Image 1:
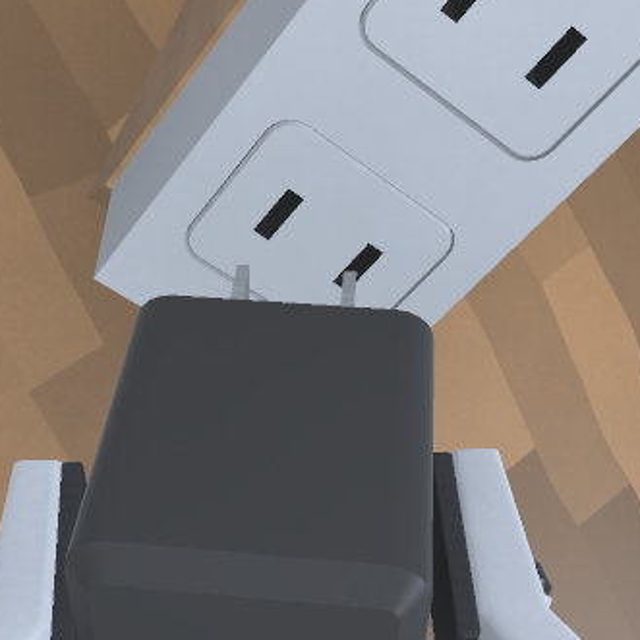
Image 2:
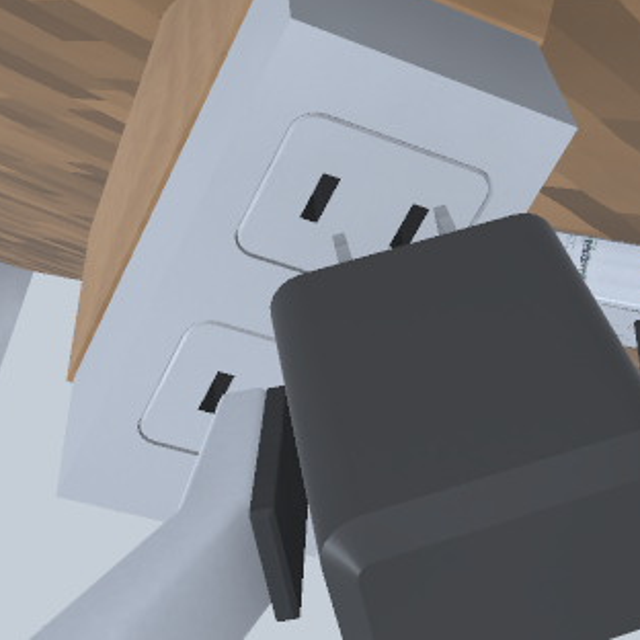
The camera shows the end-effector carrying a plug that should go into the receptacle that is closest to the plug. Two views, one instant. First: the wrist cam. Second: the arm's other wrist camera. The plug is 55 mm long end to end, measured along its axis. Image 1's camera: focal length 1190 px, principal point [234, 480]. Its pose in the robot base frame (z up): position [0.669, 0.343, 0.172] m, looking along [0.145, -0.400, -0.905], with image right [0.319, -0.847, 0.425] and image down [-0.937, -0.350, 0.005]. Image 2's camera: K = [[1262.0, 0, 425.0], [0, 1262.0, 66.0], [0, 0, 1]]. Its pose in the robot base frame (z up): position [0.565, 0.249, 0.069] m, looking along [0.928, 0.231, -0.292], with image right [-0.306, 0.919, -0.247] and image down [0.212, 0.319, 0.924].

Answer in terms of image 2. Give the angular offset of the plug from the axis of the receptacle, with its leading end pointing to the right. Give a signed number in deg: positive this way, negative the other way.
-5
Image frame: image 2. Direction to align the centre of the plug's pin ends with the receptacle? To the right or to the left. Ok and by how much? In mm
left, 2.8 mm
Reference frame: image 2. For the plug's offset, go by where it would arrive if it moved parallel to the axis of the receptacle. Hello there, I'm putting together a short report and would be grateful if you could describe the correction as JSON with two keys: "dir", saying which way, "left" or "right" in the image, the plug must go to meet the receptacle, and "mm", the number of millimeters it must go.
{"dir": "left", "mm": 2.8}
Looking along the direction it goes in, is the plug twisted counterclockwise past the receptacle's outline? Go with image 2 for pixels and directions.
Yes.
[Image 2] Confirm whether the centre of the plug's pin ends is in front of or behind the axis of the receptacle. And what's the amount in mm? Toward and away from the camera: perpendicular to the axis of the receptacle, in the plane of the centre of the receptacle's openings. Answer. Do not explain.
in front, 1.3 mm
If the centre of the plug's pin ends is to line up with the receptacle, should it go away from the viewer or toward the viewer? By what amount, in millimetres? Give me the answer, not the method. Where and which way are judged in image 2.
away, 1.3 mm
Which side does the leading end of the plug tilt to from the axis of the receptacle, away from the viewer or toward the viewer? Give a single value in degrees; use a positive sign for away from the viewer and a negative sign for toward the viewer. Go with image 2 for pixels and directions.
+2
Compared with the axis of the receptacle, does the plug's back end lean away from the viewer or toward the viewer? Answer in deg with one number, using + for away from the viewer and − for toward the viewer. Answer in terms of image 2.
-2
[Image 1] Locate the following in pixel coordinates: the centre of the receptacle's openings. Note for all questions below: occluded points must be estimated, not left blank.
[318, 241]
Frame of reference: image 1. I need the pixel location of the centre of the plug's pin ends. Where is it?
[296, 288]
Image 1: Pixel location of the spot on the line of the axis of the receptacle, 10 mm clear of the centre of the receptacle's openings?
[320, 286]
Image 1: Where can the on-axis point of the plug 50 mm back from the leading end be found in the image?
[249, 612]
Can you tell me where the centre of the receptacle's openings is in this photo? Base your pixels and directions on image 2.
[365, 213]
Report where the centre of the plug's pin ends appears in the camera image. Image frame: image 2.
[392, 239]
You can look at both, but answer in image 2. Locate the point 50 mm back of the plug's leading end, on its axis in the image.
[509, 545]
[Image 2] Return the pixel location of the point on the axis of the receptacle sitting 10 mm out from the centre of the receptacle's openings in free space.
[373, 260]
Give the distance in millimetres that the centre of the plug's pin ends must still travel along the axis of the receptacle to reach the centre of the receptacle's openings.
8.5 mm
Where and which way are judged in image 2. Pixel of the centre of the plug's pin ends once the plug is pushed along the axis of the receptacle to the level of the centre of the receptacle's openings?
[385, 200]
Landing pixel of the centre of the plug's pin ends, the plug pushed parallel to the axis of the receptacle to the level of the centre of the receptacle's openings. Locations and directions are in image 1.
[295, 250]
